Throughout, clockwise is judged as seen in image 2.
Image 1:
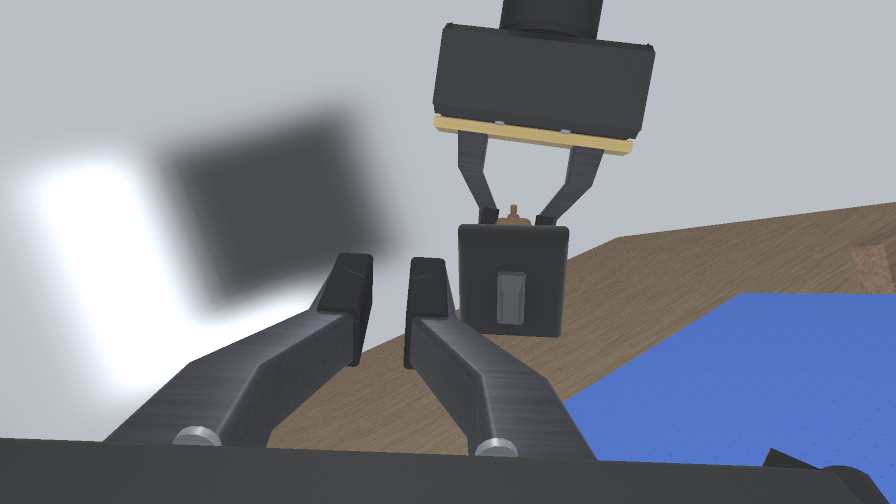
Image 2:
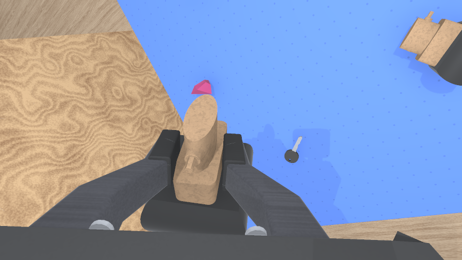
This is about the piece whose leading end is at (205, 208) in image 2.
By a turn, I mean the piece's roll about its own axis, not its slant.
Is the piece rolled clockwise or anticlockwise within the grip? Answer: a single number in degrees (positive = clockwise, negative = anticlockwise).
+7

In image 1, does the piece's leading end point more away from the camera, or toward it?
Toward

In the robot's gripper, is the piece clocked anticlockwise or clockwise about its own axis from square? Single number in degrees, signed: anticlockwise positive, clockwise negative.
-7
